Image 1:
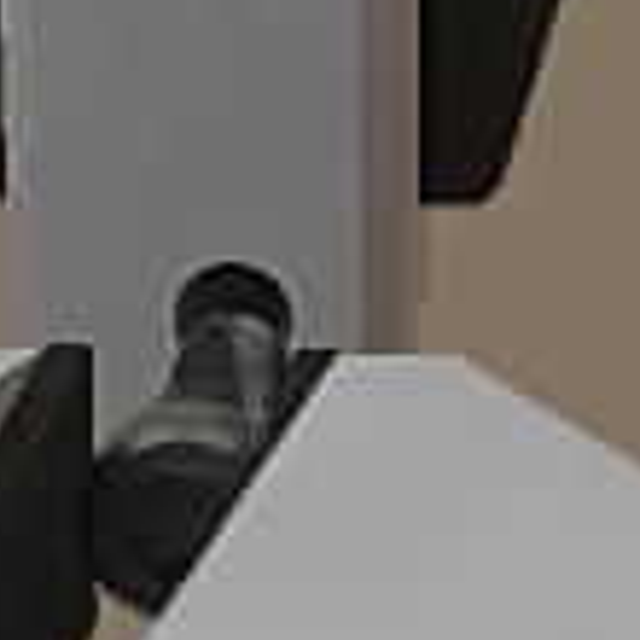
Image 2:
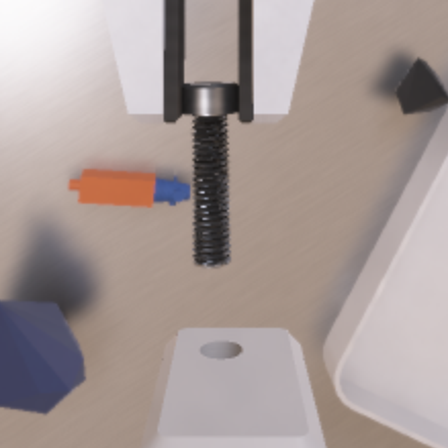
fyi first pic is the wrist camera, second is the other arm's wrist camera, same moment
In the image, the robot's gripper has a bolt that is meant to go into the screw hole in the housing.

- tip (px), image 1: (234,368)
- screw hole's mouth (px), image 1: (232,320)
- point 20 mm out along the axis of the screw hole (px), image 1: (181,460)
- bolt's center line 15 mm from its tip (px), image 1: (201,469)
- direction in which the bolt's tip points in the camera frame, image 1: [0.04, -0.20, 0.98]
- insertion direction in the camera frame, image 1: [0.05, -0.23, 0.97]
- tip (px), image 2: (212,262)
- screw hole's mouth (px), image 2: (221,349)
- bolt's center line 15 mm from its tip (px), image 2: (210,141)
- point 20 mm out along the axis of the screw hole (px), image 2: (221,185)
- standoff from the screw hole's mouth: 10.7 mm
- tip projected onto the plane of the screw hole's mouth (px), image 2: (211,353)
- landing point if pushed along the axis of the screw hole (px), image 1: (258,299)
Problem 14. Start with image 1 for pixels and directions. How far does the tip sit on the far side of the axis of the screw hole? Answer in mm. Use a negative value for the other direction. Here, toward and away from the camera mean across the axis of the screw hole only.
-1.4
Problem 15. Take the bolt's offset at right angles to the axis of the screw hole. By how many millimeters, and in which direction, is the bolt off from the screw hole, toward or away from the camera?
1.4 mm toward the camera
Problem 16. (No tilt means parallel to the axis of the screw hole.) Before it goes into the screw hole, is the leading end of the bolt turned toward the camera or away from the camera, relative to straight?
away
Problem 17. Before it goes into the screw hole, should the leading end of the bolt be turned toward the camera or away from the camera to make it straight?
toward
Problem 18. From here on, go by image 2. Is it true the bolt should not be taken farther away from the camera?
No
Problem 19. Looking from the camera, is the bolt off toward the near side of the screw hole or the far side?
Near side
